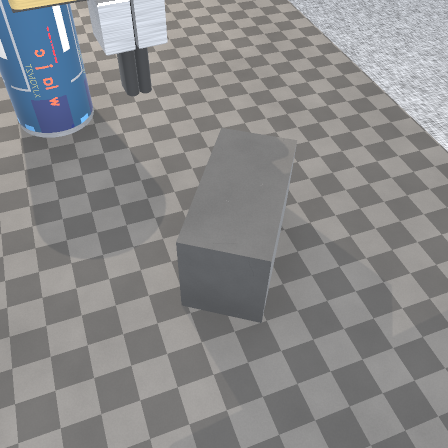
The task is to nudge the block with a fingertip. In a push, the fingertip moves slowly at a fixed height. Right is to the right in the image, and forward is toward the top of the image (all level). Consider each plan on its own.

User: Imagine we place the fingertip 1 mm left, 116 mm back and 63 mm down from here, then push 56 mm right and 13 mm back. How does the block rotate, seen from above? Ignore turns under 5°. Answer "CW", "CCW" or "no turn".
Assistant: CCW

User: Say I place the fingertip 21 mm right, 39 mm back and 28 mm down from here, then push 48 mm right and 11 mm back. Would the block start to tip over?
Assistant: No.

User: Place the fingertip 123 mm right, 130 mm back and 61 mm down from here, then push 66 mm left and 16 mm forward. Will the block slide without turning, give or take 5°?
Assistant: No.

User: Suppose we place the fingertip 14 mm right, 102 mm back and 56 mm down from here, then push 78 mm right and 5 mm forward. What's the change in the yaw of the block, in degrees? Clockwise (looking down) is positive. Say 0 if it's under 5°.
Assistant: -52

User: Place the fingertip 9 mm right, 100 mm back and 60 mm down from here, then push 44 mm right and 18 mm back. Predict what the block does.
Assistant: It slides, and turns counterclockwise by about 30° (seen from above).

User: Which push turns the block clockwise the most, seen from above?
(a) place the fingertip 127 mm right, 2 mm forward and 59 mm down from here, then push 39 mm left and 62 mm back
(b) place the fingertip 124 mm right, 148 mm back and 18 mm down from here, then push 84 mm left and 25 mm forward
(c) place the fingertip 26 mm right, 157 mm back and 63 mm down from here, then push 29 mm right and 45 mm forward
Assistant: (b)
